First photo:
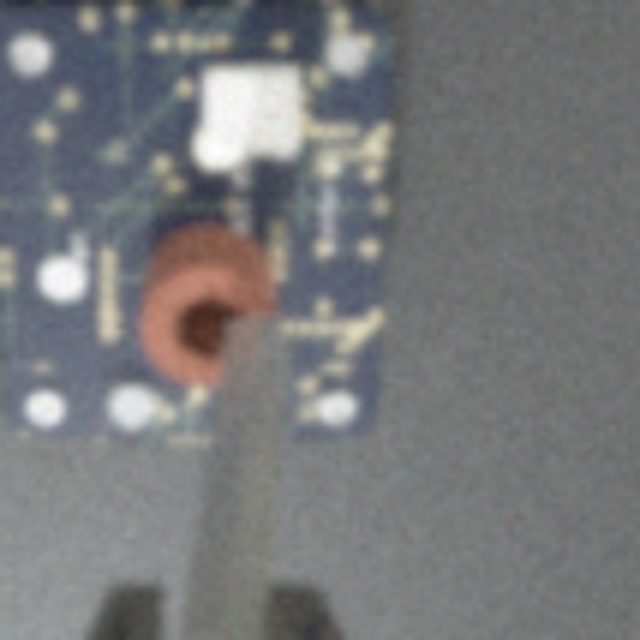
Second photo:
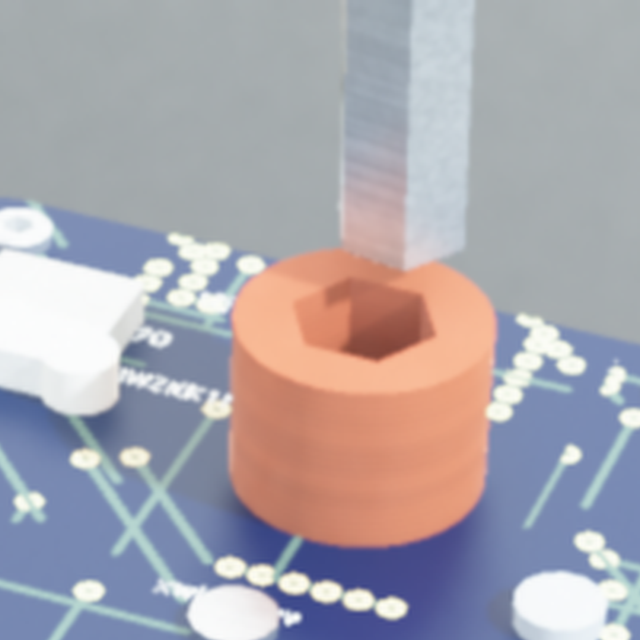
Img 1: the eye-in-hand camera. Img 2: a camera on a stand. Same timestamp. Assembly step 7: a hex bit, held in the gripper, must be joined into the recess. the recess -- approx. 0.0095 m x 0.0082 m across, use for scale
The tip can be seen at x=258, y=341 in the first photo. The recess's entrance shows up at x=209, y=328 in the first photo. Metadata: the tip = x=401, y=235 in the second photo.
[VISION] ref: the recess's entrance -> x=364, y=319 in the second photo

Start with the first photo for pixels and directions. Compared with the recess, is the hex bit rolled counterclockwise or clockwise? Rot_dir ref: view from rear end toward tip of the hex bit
clockwise
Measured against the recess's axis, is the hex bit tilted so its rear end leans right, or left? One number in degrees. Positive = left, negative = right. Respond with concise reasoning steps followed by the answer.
Tip at x=258, y=341
50 mm back along its center line: x=226, y=602
If it were straight, that would be at x=269, y=602
The difference has a component of 43.4 px left
At about 10.95 px/mm, that's 43.4 / 10.95 = 4.0 mm
Its rear end leans asin(4.0 / 50) = 5° that way, so its tip points right
Answer: 5
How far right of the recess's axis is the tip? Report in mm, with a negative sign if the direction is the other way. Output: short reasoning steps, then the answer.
Tip at x=258, y=341, recess at x=209, y=328
Gap along the axis ≈ 2.8 mm
Pushed straight in, it lands at x=257, y=330
Its miss has a component of 47.7 px right
Scale that way ≈ 8.52 px/mm
Offset = 47.7 / 8.52 = 5.6 mm
Answer: 5.6
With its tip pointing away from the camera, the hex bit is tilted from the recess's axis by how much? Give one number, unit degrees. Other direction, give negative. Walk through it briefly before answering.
If it were straight, the hex bit would be seen about 29° from end-on
It's seen about 29° from end-on
Its rear end leans 29 - 29 = 0°
Answer: 0
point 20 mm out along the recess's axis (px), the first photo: x=209, y=416
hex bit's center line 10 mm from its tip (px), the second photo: x=404, y=100
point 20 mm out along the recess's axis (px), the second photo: x=377, y=29
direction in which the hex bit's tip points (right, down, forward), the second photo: [-0.02, 0.71, 0.70]
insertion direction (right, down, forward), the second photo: [-0.04, 0.76, 0.64]
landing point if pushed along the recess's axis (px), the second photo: x=399, y=274
